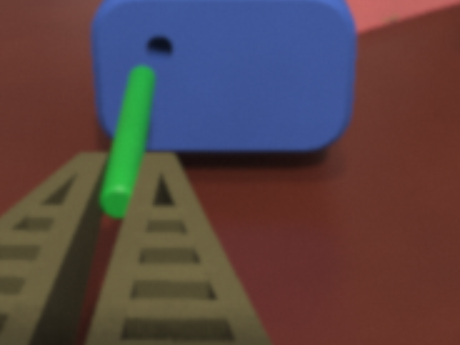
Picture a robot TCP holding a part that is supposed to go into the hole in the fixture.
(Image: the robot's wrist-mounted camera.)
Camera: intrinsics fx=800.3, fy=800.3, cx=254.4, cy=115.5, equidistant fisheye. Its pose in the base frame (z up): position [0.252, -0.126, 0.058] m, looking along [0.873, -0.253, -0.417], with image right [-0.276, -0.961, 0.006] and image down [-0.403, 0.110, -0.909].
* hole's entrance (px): [159, 48]
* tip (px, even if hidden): [142, 77]
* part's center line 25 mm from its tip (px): [132, 126]
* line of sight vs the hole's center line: 21°
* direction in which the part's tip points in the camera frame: [-0.06, -0.39, 0.92]
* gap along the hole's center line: 9.7 mm
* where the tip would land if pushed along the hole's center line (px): [147, 61]

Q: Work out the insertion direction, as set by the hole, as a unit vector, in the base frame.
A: [0.96, -0.26, 0.00]

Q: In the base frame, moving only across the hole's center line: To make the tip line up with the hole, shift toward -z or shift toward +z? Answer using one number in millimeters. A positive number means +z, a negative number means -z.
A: 2.8

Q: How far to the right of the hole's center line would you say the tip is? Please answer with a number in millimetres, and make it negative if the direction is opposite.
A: -1.7

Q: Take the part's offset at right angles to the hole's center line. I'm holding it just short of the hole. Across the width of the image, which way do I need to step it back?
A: To the right.

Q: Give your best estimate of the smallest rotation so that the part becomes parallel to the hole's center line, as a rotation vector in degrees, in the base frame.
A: [0, -2, -3]

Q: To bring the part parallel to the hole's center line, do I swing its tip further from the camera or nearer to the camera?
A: nearer

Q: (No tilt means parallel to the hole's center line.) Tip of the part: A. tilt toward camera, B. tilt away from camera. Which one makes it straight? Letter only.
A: A

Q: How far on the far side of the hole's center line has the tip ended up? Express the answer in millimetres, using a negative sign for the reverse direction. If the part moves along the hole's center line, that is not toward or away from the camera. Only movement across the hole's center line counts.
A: 3.5

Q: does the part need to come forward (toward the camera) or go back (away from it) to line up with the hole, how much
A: forward, 3.5 mm
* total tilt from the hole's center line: 3°
